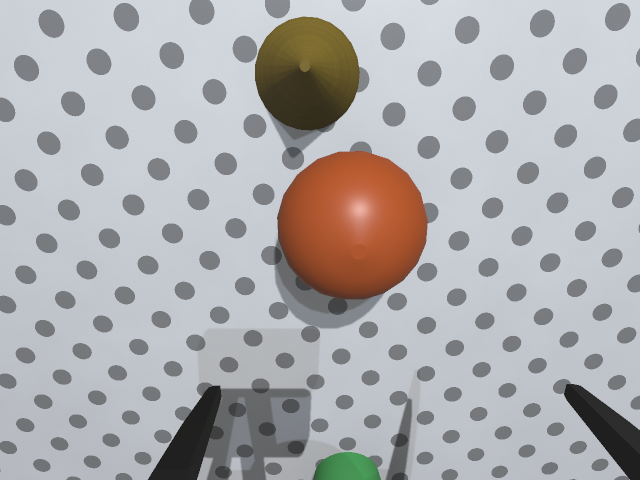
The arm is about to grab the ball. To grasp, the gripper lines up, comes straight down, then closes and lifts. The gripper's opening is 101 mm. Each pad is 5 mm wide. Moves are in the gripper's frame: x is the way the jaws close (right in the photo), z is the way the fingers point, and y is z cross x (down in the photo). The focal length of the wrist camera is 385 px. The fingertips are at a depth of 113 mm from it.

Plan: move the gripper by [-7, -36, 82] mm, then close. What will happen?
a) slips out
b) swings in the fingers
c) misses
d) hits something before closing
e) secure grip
e

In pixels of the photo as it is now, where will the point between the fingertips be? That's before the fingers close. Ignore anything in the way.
[349, 204]

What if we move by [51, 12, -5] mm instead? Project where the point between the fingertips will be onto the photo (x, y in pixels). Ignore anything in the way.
[569, 434]

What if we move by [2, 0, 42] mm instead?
[379, 316]

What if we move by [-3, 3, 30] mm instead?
[368, 340]

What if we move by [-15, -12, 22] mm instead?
[340, 316]

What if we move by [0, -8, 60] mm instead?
[368, 279]

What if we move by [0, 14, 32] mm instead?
[375, 361]

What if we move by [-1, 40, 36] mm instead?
[367, 407]
